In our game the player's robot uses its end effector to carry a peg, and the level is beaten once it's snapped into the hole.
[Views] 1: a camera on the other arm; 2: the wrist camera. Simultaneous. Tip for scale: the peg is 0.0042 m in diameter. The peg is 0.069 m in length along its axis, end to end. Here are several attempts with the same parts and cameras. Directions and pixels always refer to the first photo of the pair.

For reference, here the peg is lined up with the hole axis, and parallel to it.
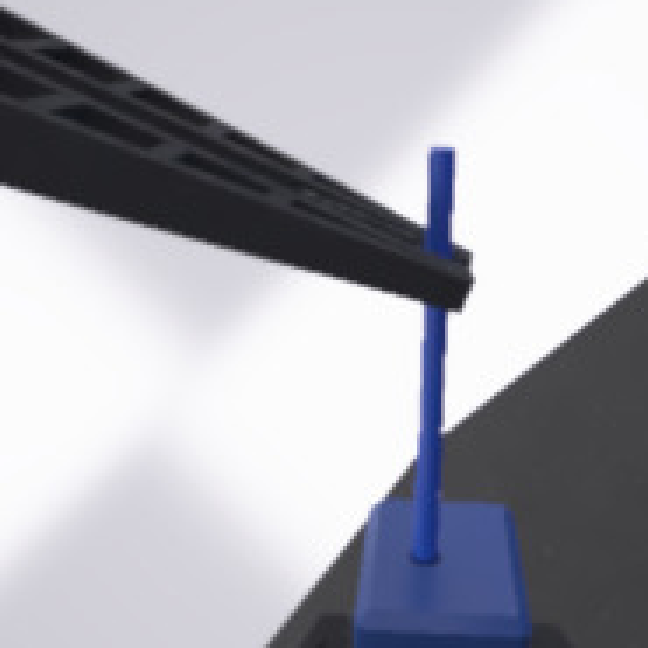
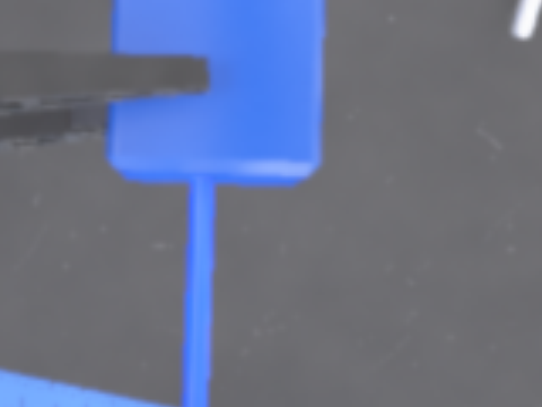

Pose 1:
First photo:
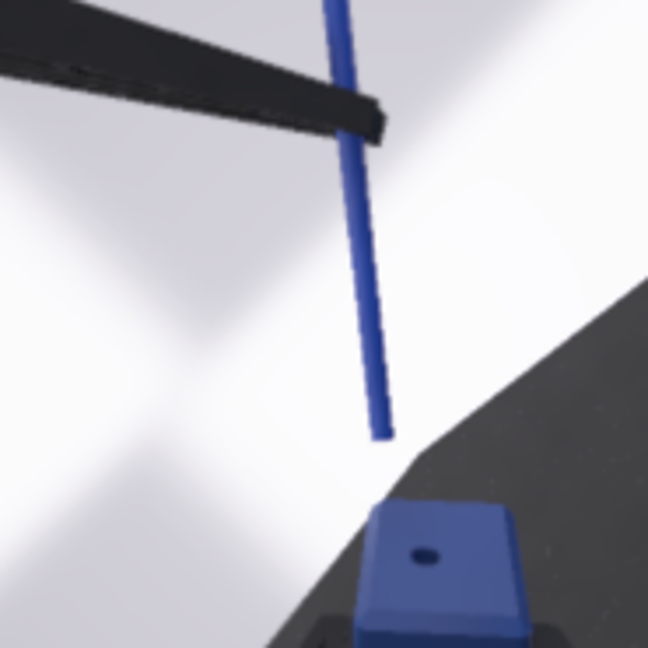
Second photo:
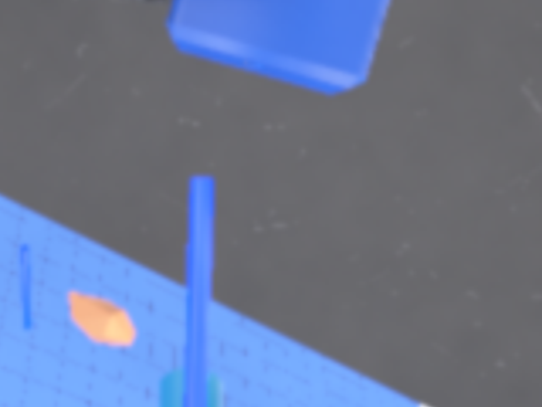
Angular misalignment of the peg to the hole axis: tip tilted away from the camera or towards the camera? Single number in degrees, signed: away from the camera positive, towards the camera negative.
-15
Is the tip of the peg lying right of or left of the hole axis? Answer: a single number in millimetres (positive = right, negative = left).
-7.6
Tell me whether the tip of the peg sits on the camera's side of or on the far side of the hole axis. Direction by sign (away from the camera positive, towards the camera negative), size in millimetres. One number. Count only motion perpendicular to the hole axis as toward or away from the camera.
-2.8

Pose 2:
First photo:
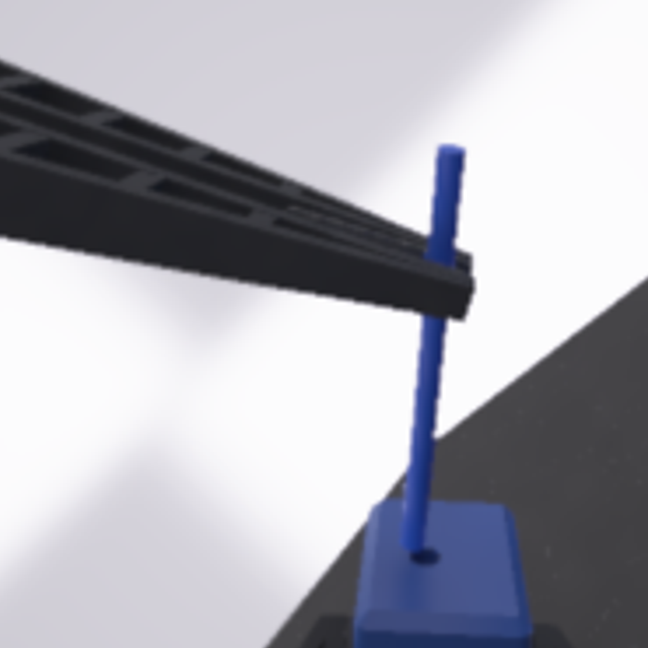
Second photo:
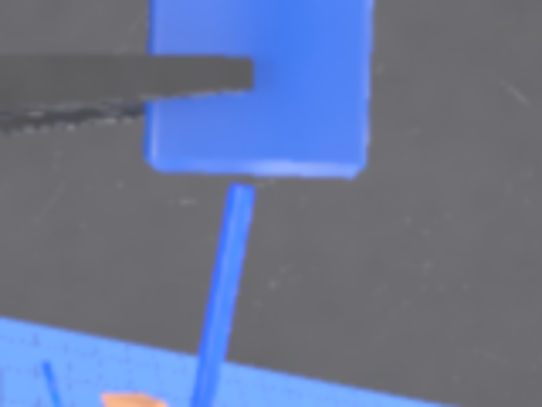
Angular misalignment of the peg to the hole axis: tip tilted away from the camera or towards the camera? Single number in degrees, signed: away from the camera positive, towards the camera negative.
8
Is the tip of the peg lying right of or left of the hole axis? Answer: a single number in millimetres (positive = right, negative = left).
-2.3
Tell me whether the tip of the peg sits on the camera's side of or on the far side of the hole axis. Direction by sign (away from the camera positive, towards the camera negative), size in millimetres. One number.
0.1

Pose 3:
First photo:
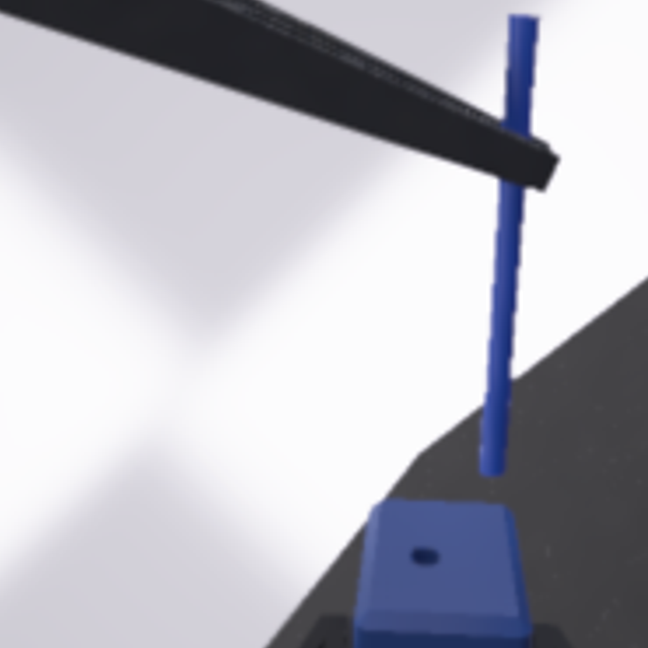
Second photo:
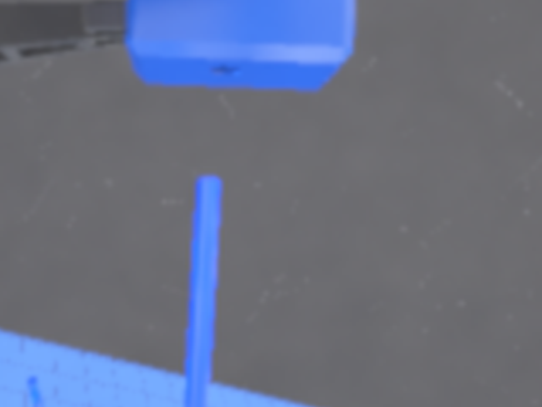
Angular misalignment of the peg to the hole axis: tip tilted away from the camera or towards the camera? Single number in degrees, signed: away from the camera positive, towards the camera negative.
1
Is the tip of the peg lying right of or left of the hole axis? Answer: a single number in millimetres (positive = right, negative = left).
10.2
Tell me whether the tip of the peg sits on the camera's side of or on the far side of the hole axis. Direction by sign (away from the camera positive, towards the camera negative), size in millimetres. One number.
-1.5

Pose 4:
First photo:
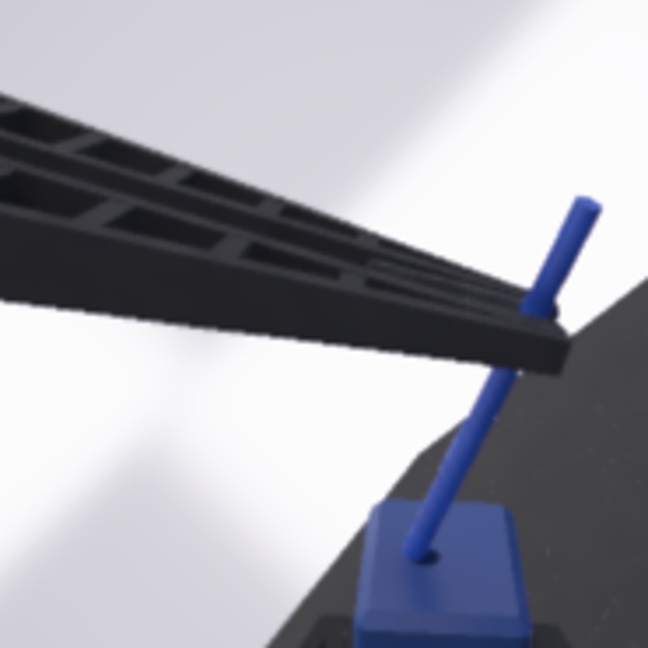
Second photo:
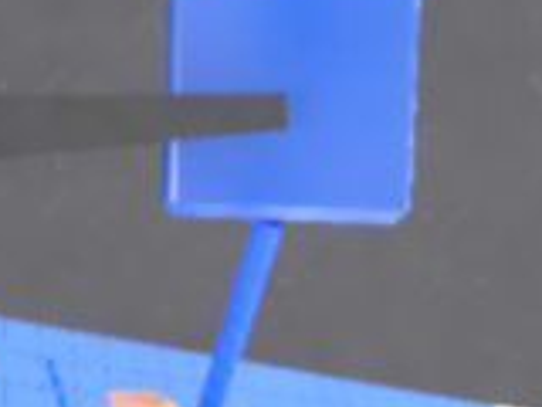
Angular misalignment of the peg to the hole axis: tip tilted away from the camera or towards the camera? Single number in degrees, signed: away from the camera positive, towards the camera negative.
13
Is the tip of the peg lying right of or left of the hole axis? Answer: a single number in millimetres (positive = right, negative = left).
-2.0
